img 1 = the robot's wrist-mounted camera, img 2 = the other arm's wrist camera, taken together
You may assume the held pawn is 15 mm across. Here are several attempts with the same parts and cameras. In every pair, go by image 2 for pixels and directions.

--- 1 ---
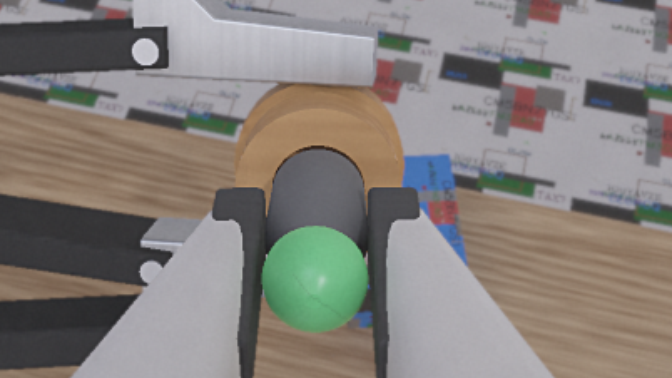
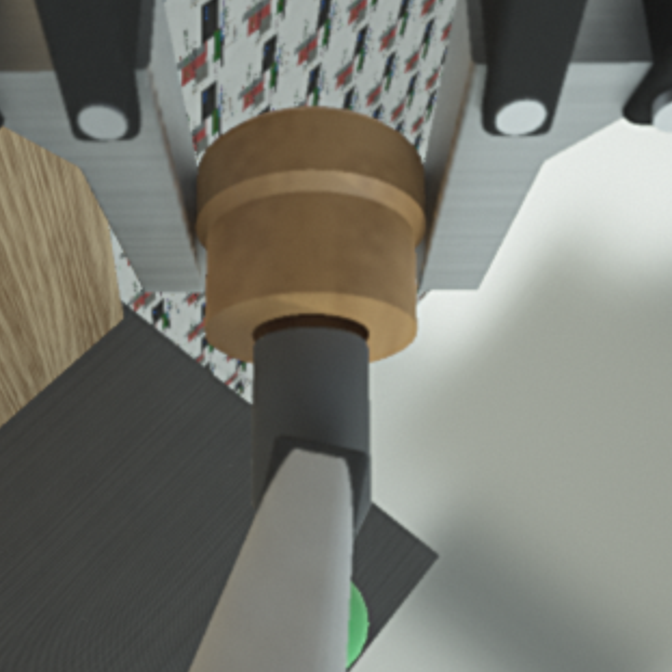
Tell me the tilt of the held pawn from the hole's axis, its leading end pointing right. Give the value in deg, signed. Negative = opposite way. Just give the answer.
0
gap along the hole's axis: 1.4 mm

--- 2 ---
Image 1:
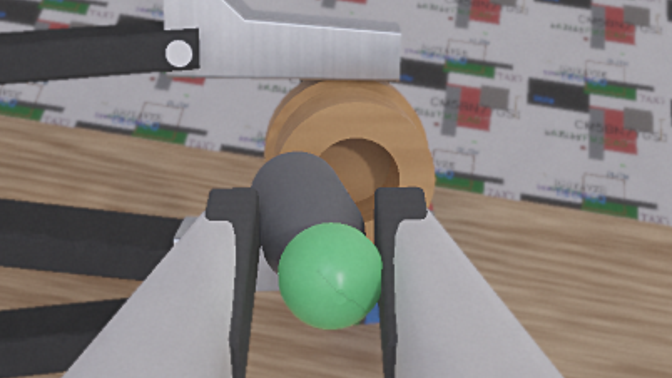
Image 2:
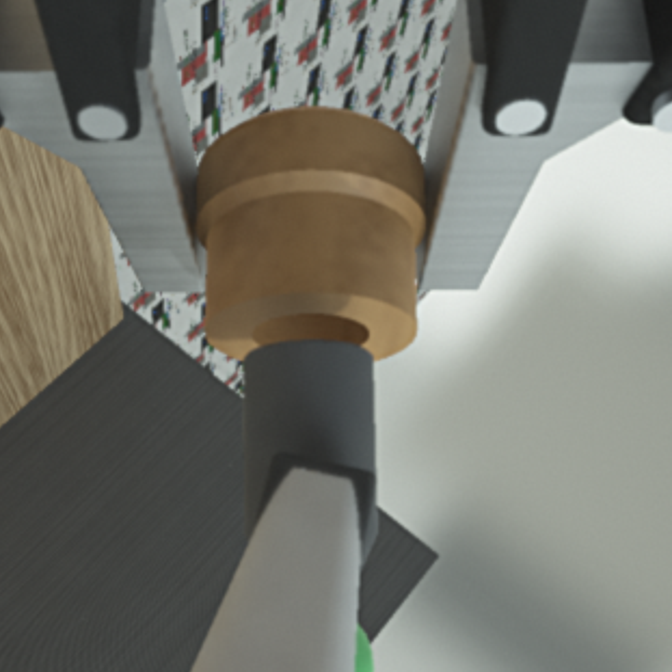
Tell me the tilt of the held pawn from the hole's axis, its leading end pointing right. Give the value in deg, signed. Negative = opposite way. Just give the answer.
-1
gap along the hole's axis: 6.4 mm

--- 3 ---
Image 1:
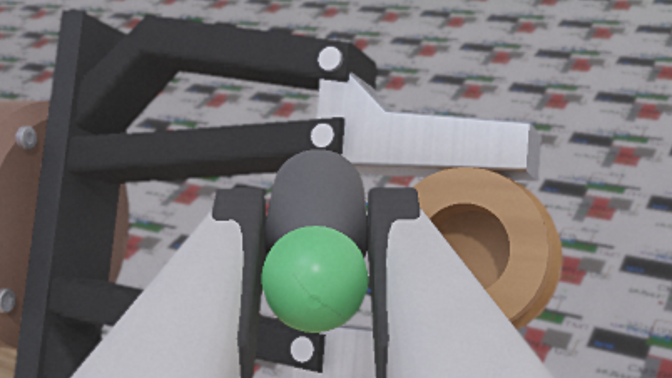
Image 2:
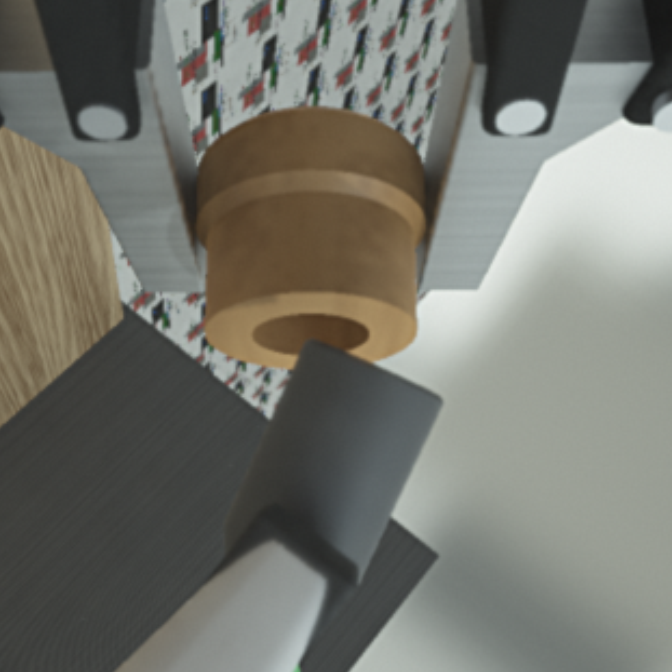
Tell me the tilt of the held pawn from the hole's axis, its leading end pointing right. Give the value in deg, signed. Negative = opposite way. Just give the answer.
25
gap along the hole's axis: 11.9 mm

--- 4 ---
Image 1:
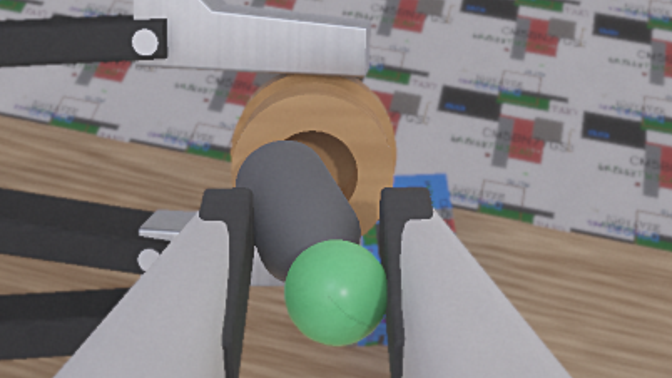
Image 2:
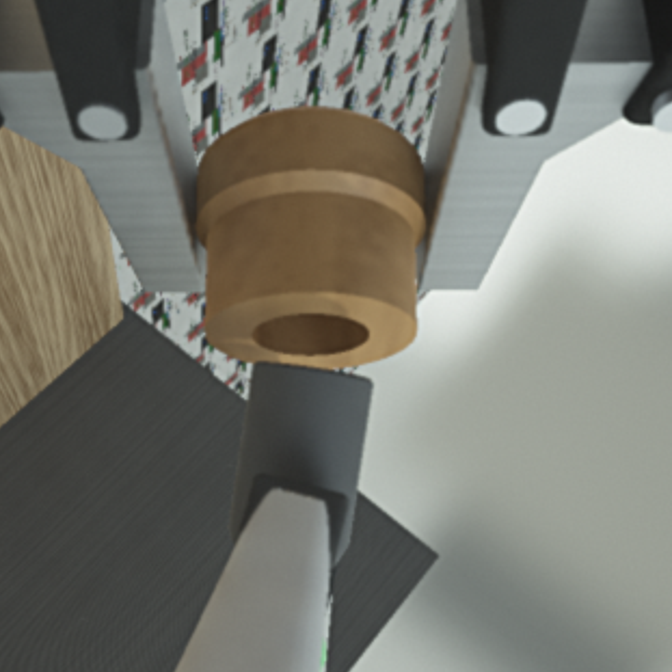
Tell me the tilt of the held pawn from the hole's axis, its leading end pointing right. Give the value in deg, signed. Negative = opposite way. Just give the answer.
9
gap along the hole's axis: 6.3 mm

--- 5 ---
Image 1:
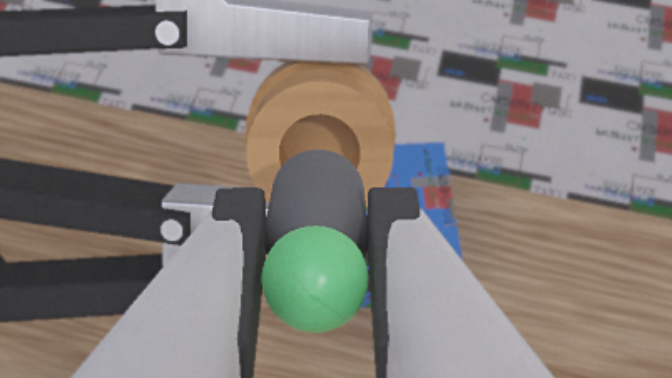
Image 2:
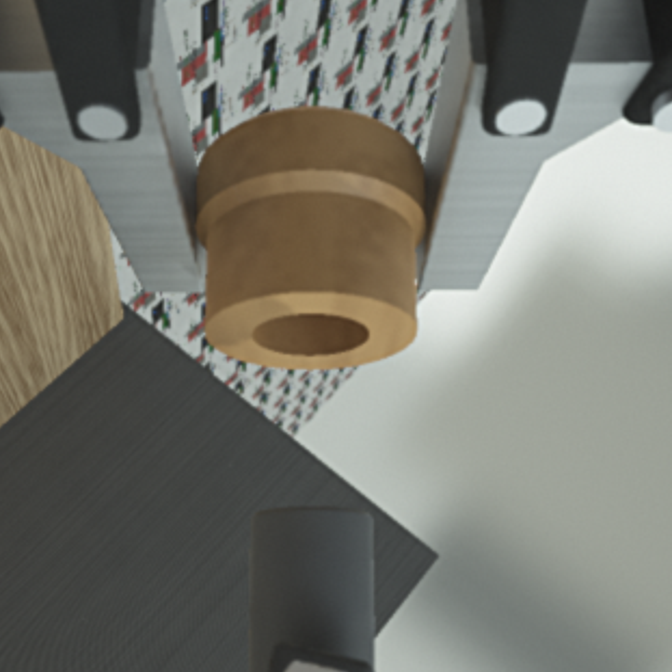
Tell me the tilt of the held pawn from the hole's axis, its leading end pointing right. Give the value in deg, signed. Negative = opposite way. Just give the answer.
0
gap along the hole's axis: 23.3 mm
